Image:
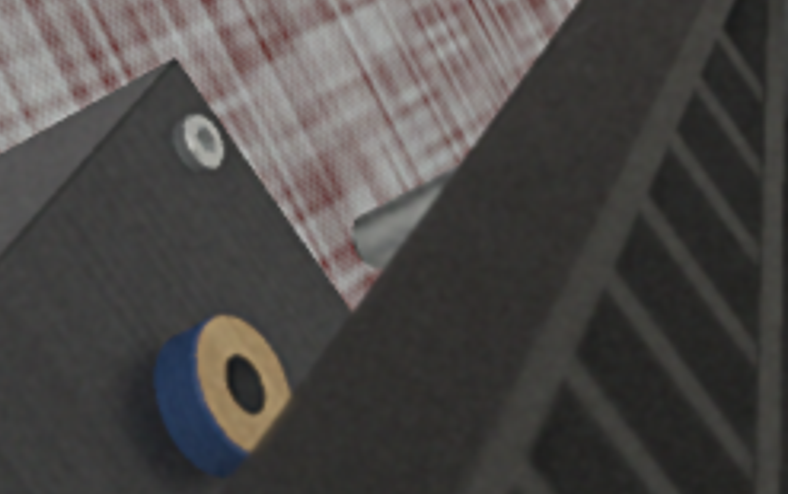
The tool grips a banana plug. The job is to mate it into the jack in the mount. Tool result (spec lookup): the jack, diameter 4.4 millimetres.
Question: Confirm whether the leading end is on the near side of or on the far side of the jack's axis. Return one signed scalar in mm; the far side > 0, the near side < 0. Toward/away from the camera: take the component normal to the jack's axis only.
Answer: 3.4

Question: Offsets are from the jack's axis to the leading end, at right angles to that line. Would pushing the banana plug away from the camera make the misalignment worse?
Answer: Yes
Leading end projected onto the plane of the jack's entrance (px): (240, 309)
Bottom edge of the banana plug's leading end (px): (373, 264)
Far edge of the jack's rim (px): (260, 376)
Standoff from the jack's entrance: 10.7 mm
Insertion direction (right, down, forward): [-0.85, 0.47, 0.26]
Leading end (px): (364, 246)
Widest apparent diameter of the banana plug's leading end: 41 px
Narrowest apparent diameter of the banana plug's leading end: 20 px

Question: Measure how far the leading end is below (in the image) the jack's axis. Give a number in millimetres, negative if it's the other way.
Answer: -4.7

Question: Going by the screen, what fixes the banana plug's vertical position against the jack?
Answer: Bring it lower
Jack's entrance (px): (244, 384)
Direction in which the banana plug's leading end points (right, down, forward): [-0.85, 0.47, 0.26]
